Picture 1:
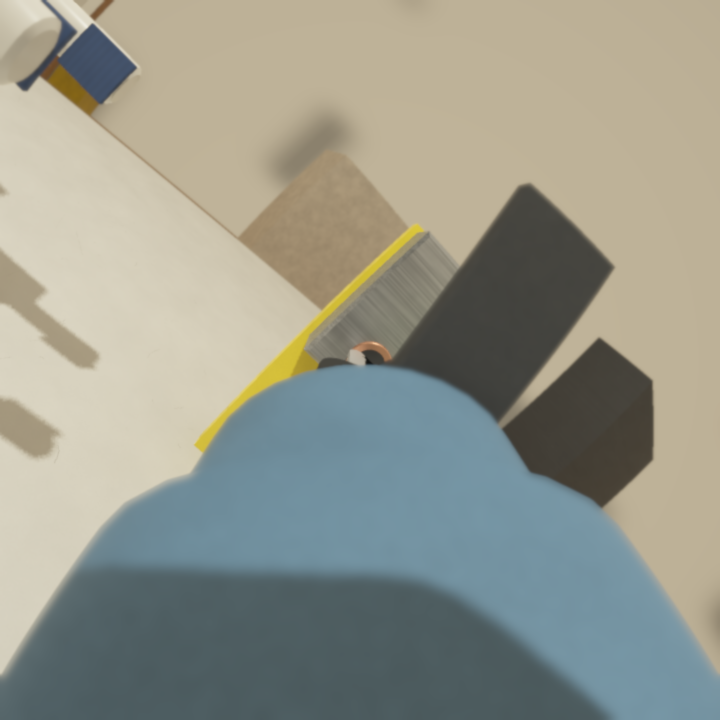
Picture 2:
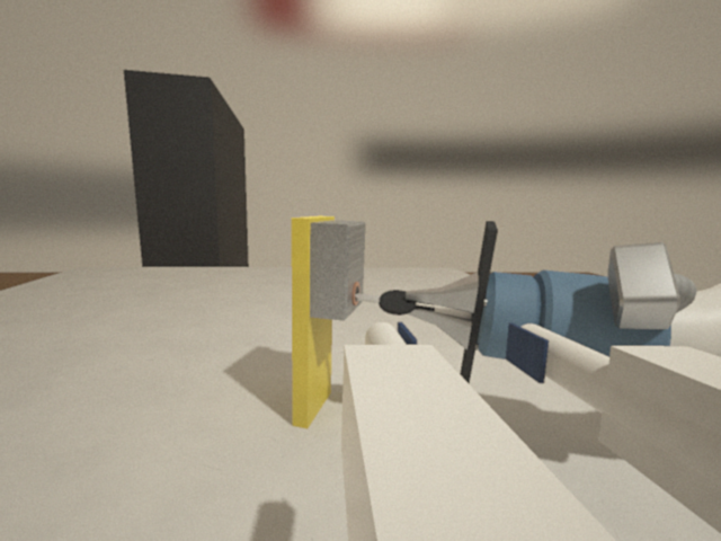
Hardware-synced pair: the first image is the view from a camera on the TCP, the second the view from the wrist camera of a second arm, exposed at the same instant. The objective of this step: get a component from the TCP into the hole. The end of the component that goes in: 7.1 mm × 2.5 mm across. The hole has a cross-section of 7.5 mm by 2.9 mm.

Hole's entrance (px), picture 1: [369, 364]
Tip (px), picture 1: [357, 353]
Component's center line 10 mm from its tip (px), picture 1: [356, 361]
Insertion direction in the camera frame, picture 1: [-0.03, -0.30, 0.95]
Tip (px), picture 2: [355, 296]
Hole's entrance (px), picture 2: [357, 293]
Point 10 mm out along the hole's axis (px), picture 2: [369, 294]
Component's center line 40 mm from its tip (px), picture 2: [407, 303]
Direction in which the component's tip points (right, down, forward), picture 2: [-0.96, -0.12, 0.23]
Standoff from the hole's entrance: 0 mm
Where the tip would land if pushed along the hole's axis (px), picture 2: [354, 296]
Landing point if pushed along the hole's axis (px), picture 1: [357, 353]

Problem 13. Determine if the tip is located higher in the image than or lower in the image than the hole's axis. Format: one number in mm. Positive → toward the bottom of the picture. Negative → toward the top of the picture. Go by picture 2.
2

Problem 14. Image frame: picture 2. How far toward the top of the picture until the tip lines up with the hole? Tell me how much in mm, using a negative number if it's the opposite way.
2

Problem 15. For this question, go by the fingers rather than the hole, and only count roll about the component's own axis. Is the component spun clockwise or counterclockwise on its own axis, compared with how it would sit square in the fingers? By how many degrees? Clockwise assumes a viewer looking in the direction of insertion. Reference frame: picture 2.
Counterclockwise, 8°

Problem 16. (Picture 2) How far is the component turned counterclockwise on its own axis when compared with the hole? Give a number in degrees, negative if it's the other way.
20

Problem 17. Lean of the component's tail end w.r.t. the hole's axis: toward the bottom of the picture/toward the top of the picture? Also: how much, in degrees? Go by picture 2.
Down, 2°

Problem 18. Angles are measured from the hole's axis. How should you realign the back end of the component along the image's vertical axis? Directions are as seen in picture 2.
Tilt it up

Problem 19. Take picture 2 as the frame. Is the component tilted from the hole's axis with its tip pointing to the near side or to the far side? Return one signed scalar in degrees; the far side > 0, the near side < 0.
0

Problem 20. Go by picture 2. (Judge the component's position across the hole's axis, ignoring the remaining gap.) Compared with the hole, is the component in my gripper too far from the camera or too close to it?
It's too close to the camera.

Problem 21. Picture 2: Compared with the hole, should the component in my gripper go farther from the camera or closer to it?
It should go farther from the camera.
